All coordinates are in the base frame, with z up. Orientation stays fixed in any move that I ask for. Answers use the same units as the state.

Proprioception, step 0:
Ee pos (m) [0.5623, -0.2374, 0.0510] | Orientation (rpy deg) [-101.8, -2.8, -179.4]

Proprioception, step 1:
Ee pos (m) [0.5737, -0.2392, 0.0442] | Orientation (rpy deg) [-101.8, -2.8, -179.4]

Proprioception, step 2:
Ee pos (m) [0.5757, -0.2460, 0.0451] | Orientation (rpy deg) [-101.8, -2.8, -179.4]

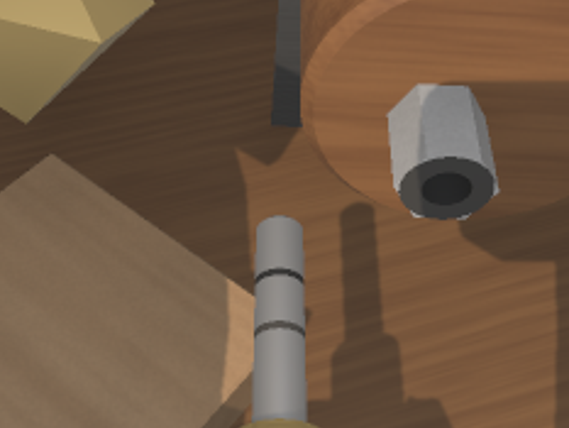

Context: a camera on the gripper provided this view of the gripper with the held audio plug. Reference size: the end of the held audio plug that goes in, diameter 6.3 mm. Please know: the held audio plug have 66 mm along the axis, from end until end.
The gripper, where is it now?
[0.5757, -0.2460, 0.0451]

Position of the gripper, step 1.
[0.5737, -0.2392, 0.0442]
